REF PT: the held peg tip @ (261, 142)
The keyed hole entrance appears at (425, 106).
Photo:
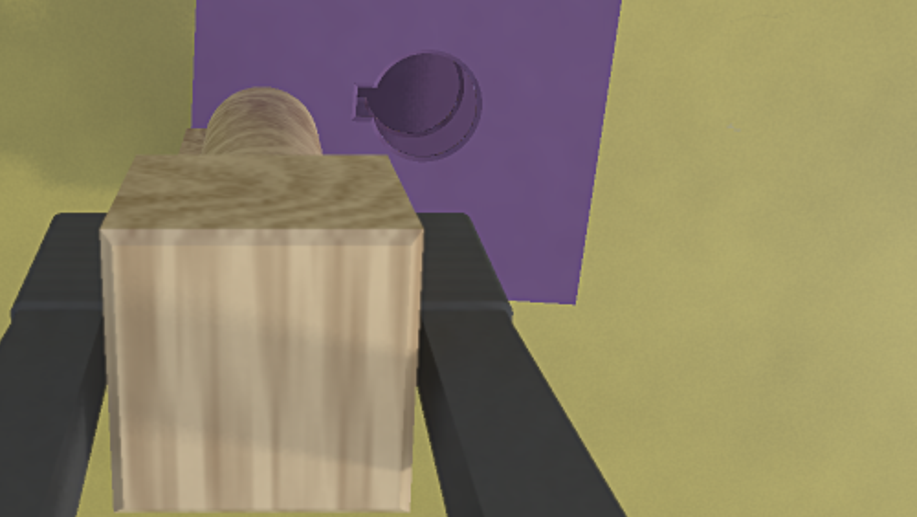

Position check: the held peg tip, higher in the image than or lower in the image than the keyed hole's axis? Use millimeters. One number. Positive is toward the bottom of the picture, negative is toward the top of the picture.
+2
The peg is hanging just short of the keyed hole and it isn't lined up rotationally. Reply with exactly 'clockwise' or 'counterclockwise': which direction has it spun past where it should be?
counterclockwise
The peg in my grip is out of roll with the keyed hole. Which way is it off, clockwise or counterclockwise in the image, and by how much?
Counterclockwise, by 3.3°.
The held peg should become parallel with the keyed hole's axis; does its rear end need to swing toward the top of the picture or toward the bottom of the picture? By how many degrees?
0.8° up
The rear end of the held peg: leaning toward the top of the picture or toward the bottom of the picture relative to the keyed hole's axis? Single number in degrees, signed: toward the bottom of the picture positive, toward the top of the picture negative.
+0.8
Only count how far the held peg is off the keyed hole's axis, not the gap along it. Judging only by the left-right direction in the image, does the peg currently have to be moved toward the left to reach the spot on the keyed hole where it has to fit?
No
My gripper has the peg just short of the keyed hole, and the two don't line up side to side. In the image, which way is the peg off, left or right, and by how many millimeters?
Left, 27 mm
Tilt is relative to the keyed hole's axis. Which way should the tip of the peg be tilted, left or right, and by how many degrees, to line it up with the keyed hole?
Right, 1.9 degrees
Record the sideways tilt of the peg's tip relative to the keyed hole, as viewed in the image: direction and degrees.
Left, 1.9°
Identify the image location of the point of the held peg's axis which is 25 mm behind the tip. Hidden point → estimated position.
(261, 183)
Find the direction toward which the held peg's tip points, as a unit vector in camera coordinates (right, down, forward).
[0.00, -0.31, 0.95]
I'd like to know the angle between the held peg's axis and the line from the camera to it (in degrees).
12.3
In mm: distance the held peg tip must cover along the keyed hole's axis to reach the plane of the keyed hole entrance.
Unclear from nearly end-on: roughly 7 to 27 mm. A look from the side would help.
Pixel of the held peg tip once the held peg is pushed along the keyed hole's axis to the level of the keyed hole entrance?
(266, 116)
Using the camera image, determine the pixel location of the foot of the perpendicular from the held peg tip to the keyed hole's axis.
(441, 131)
